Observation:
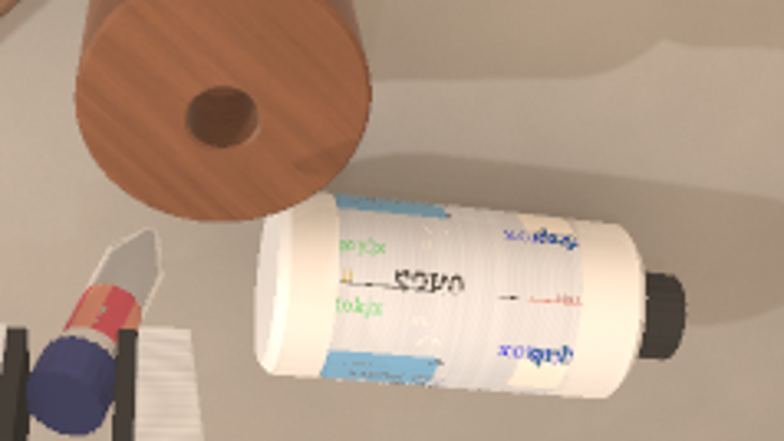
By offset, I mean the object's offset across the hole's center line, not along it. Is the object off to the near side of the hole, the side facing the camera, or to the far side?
far
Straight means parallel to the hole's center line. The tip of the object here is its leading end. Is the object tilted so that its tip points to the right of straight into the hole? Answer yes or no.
yes
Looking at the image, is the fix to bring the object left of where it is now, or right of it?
The fix is to bring it right.
